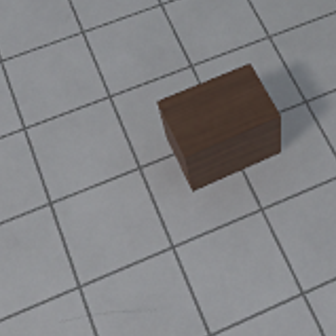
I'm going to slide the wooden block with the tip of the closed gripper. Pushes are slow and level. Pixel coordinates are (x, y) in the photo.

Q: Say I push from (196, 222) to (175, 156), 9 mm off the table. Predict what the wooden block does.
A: It slides, and turns clockwise by about 40° (seen from above).
